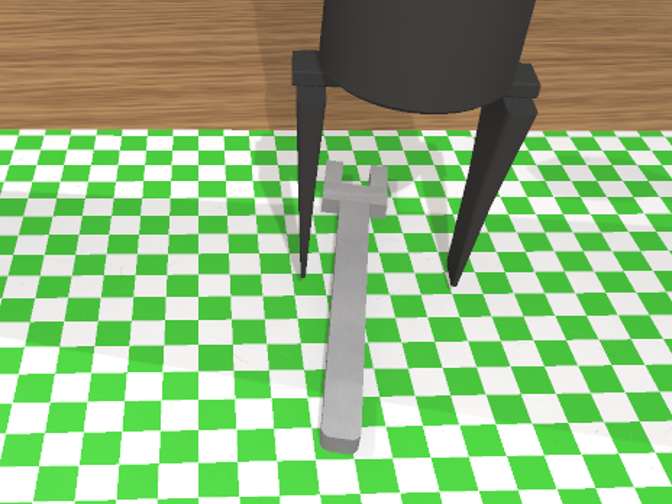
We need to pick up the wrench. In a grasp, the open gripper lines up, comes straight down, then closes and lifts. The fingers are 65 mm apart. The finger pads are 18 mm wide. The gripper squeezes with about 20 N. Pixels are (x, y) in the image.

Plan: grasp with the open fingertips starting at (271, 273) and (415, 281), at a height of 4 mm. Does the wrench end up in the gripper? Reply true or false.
true
